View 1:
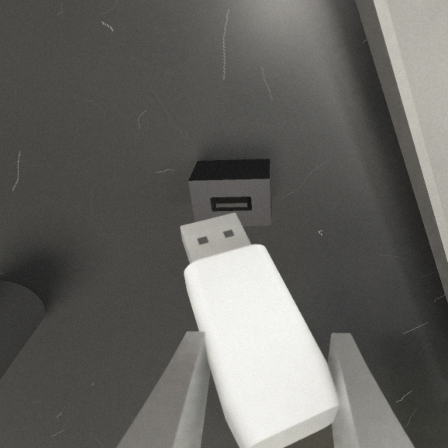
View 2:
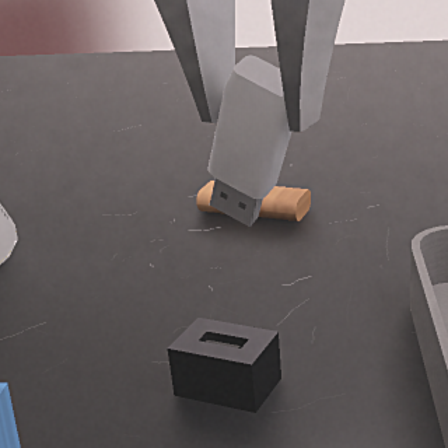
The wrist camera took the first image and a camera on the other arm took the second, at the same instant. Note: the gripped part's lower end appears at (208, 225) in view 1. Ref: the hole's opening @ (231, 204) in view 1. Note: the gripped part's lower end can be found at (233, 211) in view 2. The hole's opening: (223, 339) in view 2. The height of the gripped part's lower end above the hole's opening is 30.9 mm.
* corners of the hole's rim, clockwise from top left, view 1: (209, 197), (251, 196), (252, 210), (211, 211)
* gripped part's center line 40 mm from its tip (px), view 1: (287, 416)
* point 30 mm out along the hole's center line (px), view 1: (218, 268)
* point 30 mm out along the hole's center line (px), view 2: (212, 234)
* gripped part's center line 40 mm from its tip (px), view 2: (265, 84)
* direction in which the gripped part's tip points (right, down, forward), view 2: [-0.27, 0.63, 0.73]
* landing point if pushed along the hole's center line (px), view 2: (243, 316)
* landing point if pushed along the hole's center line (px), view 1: (225, 166)
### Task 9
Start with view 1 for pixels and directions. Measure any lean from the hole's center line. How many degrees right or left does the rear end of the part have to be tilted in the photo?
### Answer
25.9° left.
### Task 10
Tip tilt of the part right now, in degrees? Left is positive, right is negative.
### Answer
+25.9°
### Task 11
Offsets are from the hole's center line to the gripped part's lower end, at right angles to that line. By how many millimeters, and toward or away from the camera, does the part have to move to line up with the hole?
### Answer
12 mm away from the camera.
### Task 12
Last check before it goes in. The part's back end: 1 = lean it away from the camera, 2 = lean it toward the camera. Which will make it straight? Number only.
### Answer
2
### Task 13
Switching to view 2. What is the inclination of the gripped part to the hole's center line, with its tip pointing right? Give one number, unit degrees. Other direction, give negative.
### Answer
-13.2
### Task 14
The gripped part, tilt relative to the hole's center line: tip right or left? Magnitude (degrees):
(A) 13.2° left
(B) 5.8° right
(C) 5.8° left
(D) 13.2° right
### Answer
A
